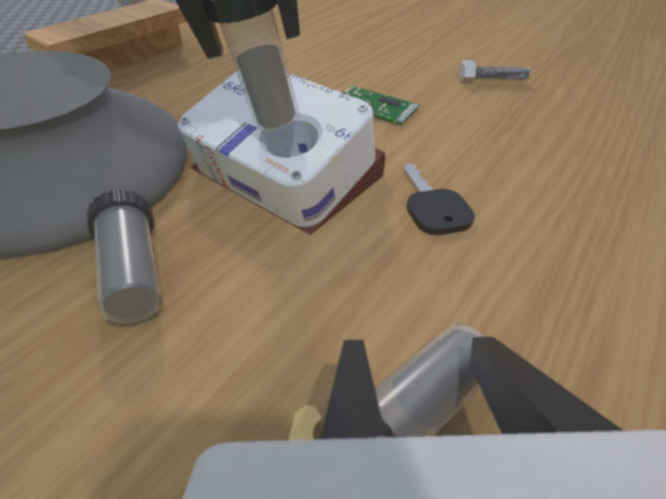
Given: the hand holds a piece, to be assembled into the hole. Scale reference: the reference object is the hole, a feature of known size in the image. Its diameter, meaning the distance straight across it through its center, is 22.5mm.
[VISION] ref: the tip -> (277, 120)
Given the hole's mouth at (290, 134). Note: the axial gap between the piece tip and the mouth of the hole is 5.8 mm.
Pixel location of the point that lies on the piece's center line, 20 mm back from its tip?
(263, 72)
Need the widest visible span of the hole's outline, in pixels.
55
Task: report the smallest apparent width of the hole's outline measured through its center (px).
36
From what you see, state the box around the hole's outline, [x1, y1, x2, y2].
[264, 116, 317, 154]
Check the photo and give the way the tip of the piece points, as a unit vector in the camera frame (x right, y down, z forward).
[0.19, 0.71, 0.67]
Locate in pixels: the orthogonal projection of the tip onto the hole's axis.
(287, 123)
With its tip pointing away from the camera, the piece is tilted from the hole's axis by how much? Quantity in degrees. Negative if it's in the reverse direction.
-13
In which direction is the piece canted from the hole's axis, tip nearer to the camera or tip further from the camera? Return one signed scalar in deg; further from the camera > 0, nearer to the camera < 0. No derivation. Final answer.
-13
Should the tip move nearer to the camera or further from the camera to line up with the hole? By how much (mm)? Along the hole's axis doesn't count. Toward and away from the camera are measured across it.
3.4 mm nearer
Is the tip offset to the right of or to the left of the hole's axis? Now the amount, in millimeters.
3.6 mm left
